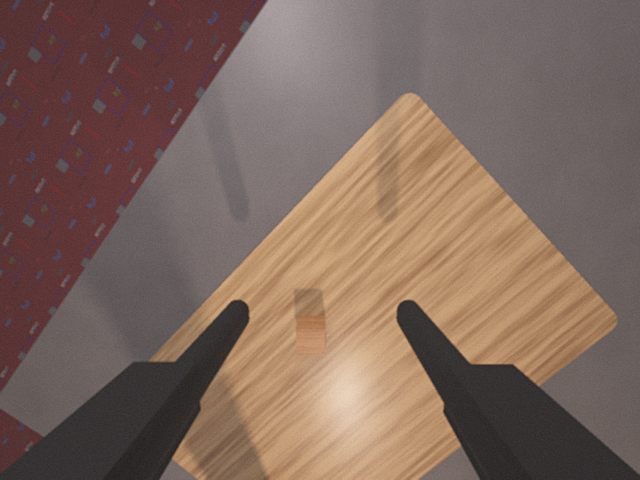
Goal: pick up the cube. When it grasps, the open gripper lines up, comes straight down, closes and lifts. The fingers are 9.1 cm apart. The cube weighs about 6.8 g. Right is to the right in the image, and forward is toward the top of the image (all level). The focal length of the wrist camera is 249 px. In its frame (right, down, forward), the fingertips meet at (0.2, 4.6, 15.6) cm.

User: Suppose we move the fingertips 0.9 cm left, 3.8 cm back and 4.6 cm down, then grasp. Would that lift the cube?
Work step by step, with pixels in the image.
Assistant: Open fingertips: (257, 330) and (366, 331)
Their height above the table: 0.6 cm
Way in: clear.
The fingers overlap it by 1.6 cm from their tips.
Width at the pads: 2.1 cm
Once gripped, the pads press on it head-on.
Weight: about 6.8 g
Center of mass: (311, 334), 0.0 cm horizontally from the middle of where it's gripped
The pads can hold that.
Answer: Yes

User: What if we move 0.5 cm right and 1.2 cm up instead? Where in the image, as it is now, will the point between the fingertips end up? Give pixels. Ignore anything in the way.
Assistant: (331, 322)

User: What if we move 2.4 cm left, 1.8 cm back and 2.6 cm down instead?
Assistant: (290, 319)

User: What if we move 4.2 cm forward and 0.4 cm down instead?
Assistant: (322, 245)

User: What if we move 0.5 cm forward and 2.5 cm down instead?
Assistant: (322, 291)
